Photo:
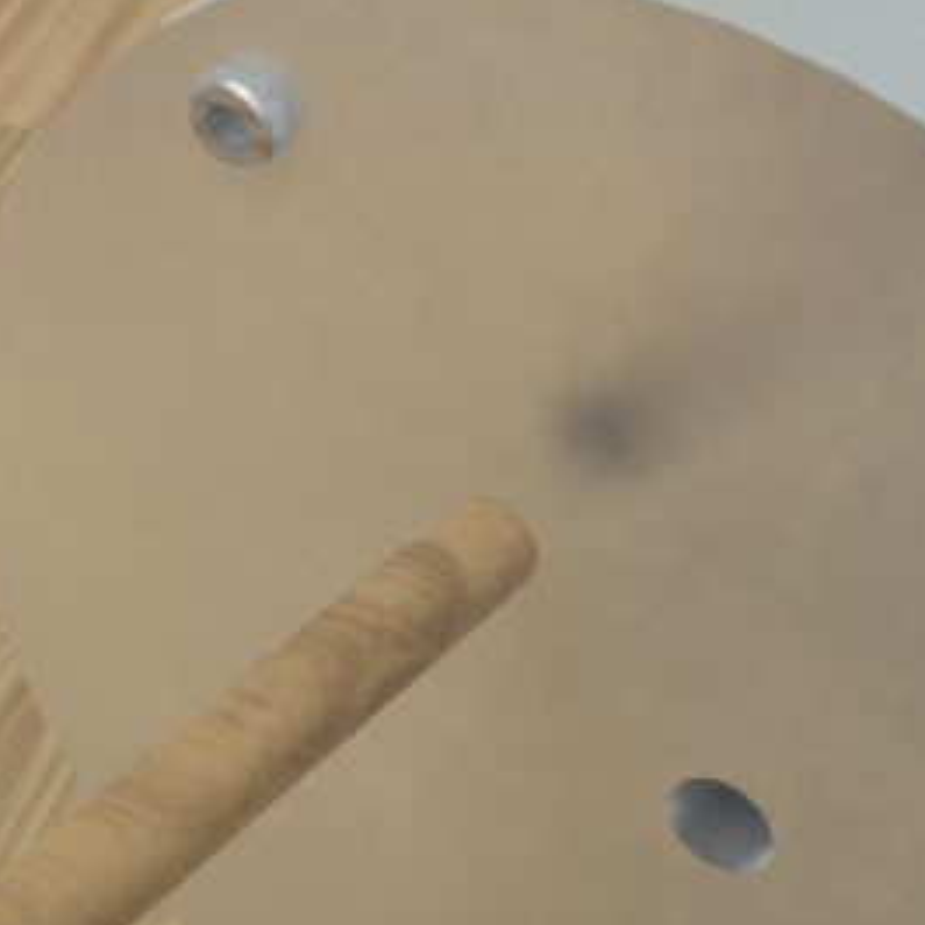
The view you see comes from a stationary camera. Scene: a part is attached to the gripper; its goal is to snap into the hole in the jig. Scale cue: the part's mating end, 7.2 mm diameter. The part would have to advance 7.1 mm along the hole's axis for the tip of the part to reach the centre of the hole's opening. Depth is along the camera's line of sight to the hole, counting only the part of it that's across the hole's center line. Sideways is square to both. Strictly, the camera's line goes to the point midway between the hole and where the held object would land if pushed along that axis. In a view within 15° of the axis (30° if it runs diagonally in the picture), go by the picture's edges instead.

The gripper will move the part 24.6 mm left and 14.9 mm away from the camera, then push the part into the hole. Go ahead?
No. That move goes the wrong way. Swing the part's back end 4 degrees right and 6 degrees away from the camera, pivoting on its tip. Move the part 24.6 mm right and 14.9 mm away from the camera. Then push it straight in.
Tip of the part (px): [491, 543]
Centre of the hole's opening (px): [720, 825]
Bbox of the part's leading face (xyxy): [446, 494, 537, 591]
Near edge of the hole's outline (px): [747, 796]
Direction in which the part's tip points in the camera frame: [0.49, -0.43, 0.76]
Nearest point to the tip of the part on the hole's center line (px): [673, 886]
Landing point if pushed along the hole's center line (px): [544, 487]
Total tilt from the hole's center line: 7 degrees
